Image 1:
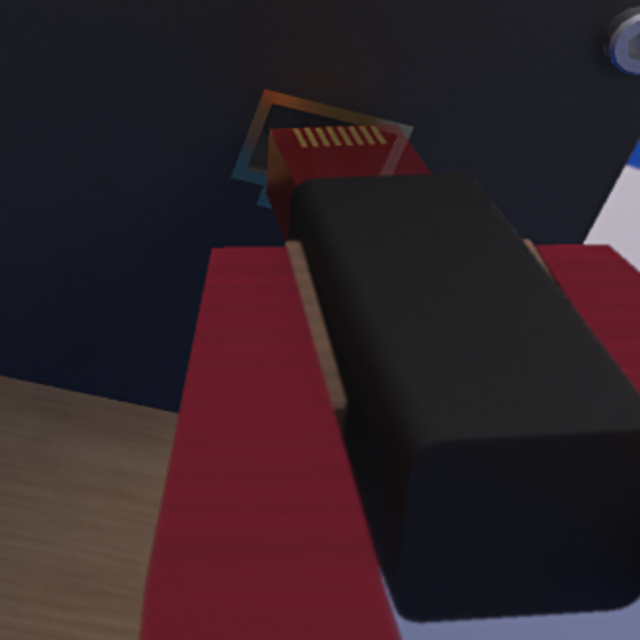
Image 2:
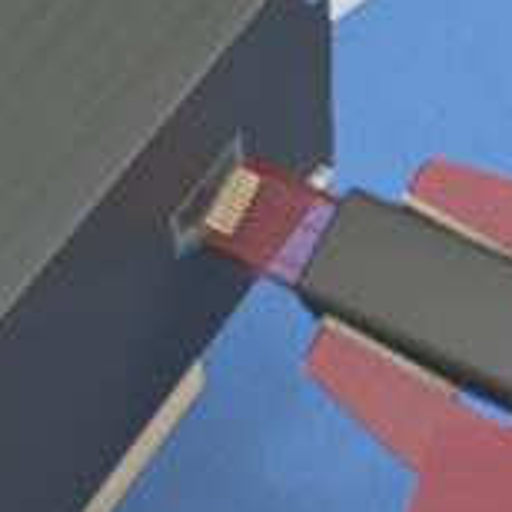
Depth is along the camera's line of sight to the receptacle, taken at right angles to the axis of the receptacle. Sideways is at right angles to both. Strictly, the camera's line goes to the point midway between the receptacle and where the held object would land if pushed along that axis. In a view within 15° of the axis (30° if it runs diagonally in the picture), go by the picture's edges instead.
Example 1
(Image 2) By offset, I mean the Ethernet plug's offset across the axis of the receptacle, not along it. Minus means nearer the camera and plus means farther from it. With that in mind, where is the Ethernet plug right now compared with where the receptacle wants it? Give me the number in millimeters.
-0.7 mm
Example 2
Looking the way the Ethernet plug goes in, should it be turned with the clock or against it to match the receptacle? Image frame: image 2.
With it
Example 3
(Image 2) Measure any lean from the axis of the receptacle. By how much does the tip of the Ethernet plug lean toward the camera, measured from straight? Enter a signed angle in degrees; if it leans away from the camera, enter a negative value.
-2°
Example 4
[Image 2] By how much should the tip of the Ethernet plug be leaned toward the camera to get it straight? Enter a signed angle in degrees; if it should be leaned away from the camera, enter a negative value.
2°
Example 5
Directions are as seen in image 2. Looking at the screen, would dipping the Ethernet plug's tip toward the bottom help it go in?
No
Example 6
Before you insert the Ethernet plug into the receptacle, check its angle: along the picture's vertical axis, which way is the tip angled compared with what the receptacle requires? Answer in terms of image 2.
Down
